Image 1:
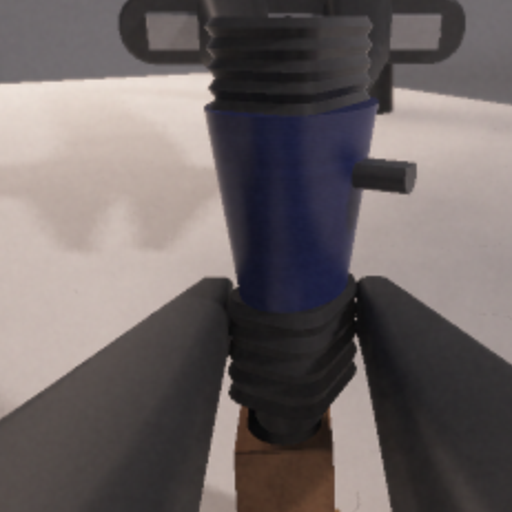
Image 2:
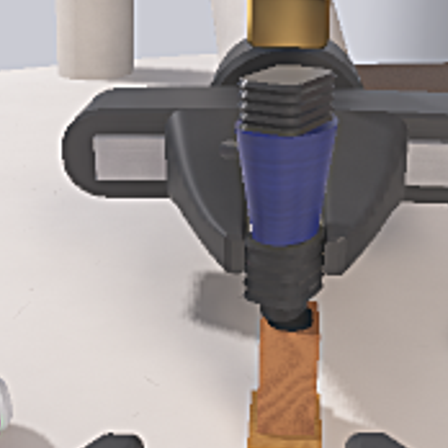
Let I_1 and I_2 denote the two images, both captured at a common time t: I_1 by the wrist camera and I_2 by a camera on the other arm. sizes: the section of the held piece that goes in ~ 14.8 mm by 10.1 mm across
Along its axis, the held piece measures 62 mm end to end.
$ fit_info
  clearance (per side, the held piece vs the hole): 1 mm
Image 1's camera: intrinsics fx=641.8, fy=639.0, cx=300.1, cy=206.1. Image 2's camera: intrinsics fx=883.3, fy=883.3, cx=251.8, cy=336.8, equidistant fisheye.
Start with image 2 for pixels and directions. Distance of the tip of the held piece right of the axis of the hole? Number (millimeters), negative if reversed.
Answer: -1.7
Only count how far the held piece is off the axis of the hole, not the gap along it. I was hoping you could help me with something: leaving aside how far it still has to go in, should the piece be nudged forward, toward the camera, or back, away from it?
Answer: forward
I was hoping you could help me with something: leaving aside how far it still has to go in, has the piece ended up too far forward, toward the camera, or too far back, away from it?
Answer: back
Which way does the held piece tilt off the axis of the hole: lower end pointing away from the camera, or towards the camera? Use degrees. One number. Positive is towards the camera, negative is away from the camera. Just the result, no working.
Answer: 0
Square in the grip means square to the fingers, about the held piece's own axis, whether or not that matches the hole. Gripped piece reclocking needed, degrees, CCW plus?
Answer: +27°
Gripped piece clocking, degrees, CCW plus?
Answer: -27°
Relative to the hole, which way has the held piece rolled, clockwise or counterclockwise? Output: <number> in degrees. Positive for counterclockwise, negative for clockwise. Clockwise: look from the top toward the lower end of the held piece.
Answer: -27
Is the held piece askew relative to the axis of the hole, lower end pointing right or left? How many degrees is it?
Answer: Right, 1°
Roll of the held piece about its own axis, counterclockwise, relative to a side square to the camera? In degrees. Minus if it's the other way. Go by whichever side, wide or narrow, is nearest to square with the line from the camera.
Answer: -27
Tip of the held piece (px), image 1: [294, 409]
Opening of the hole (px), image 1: [284, 413]
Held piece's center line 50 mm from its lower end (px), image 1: [294, 104]
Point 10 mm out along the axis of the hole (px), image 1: [283, 359]
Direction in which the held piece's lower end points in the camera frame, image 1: [0.00, 0.96, 0.28]
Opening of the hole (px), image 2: [290, 316]
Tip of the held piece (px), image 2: [283, 310]
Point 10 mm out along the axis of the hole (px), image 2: [291, 281]
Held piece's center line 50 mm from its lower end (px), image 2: [287, 123]
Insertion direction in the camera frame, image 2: [-0.02, 0.88, 0.47]
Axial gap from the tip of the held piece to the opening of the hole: 1.3 mm
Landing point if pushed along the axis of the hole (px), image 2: [283, 314]
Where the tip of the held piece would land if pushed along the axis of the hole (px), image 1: [294, 416]
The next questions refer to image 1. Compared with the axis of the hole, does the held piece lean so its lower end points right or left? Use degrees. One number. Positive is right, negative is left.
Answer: -1
